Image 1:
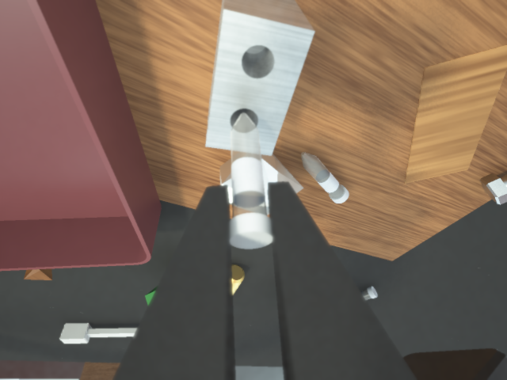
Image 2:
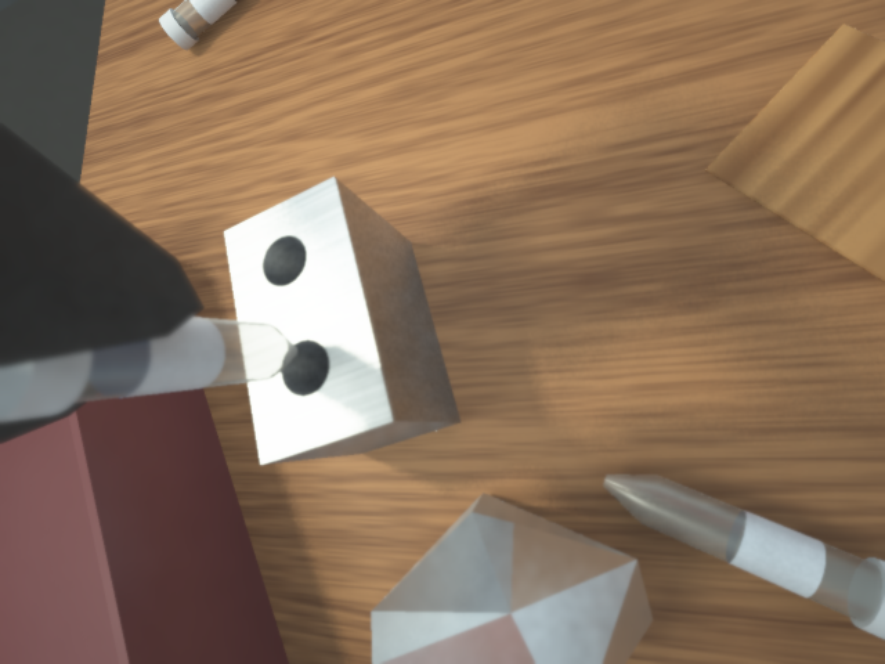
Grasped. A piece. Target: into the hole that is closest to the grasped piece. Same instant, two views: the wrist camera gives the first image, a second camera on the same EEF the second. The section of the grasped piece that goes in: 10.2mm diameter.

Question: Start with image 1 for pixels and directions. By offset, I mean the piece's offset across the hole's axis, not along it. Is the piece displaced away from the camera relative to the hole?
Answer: No
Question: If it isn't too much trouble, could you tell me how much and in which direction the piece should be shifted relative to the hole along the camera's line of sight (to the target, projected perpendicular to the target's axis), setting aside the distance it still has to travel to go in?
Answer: 3.7 mm away from the camera
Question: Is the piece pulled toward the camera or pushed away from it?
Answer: pulled
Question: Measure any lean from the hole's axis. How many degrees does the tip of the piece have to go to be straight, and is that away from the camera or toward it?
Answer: 10°, away from the camera
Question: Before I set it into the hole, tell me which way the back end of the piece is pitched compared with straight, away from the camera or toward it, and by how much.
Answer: Away from the camera by 10°
